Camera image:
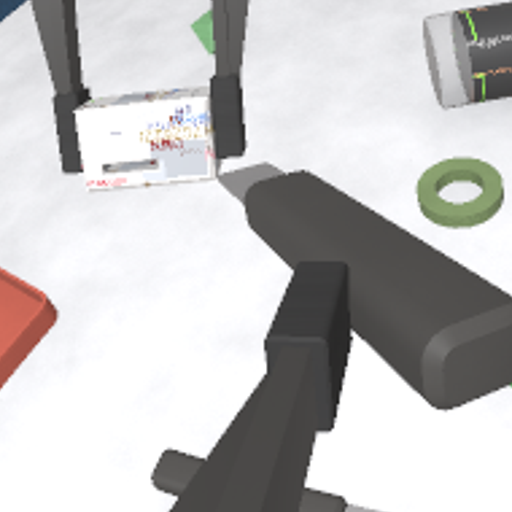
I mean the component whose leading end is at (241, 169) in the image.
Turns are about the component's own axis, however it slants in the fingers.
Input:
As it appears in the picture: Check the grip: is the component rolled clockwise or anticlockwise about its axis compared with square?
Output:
anticlockwise
